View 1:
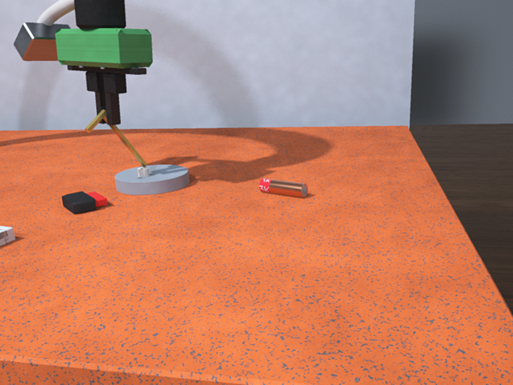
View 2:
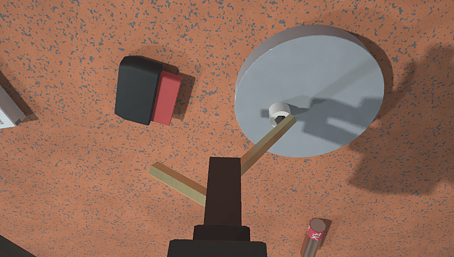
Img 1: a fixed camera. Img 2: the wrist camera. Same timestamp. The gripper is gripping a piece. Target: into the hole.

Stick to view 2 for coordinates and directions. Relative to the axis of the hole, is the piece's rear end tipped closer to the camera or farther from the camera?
Closer

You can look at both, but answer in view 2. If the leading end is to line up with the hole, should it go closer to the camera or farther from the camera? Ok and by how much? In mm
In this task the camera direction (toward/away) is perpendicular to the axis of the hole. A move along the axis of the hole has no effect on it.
0.6 mm farther

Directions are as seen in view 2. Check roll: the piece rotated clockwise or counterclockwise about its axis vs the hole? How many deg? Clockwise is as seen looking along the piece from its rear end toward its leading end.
0 deg

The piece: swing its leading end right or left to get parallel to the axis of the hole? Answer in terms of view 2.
Left

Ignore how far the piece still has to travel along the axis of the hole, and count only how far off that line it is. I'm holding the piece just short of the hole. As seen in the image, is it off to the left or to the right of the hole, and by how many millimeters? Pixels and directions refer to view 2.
To the right, 5.7 mm

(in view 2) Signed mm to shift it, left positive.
5.7 mm
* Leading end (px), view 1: (145, 165)
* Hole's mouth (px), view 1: (143, 168)
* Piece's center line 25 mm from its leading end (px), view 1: (131, 149)
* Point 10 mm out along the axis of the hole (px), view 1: (142, 159)
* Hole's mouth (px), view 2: (280, 120)
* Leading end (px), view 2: (291, 119)
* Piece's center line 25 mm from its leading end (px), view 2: (270, 139)
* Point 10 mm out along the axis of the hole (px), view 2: (282, 131)
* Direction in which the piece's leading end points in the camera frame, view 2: [0.55, -0.40, 0.73]
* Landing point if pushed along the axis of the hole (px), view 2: (291, 117)
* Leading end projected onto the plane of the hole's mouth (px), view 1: (145, 167)

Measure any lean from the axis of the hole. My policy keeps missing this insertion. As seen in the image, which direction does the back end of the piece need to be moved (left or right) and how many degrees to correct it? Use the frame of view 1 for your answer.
Right, 30 degrees

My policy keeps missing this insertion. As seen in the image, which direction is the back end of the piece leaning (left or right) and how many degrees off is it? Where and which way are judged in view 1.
Left, 30 degrees
